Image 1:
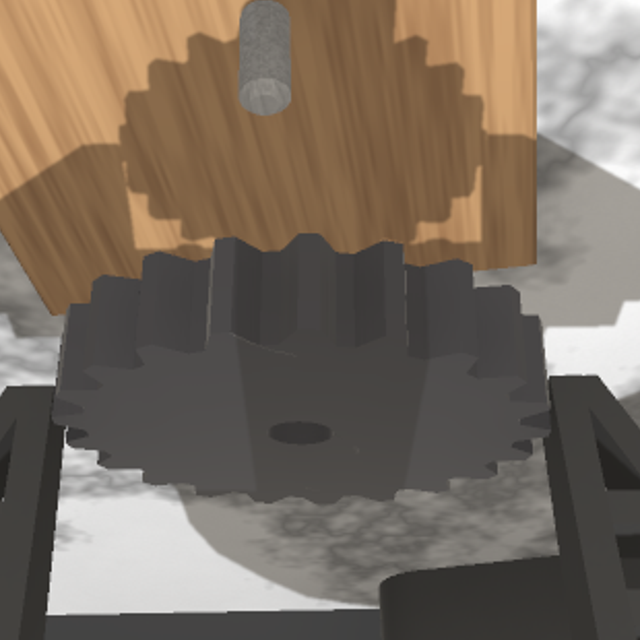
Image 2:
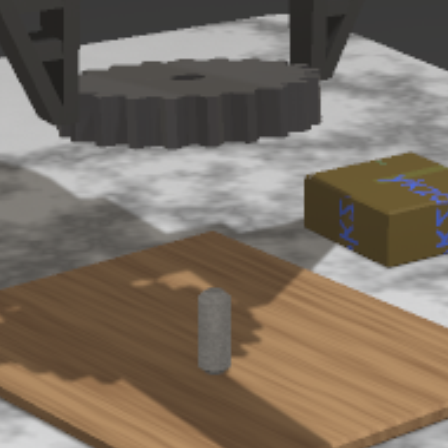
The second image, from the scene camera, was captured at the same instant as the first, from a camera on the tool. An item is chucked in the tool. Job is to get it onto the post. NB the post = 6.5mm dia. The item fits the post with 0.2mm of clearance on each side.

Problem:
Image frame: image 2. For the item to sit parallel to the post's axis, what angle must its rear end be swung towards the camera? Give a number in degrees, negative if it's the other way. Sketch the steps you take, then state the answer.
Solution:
Leading end at (189, 125)
10 mm back along its center line: (187, 73)
If it were straight, that would be at (189, 75)
The difference has a component of 1.9 px away from the camera
At about 1.46 px/mm, that's 1.9 / 1.46 = 1.3 mm
Its rear end leans asin(1.3 / 10) = 7° that way, so its leading end points towards the camera
=> 7
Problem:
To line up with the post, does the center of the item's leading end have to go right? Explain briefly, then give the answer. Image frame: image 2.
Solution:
Leading end at (189, 125), post at (214, 290)
Gap along the axis ≈ 34.0 mm
Pushed straight on, it lands at (191, 291)
Its miss has a component of 22.5 px left
Scale that way ≈ 5.12 px/mm
Offset = 22.5 / 5.12 = 4.4 mm
=> yes
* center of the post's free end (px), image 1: (264, 105)
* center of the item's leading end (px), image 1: (301, 350)
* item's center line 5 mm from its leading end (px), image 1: (300, 394)
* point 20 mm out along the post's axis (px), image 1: (264, 234)
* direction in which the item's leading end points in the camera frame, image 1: [0.02, -0.87, 0.49]
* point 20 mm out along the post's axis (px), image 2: (213, 194)
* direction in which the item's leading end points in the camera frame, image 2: [0.04, 0.99, 0.17]
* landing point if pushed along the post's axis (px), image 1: (296, 116)
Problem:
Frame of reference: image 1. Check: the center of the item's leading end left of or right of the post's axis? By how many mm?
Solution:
right, 3.9 mm
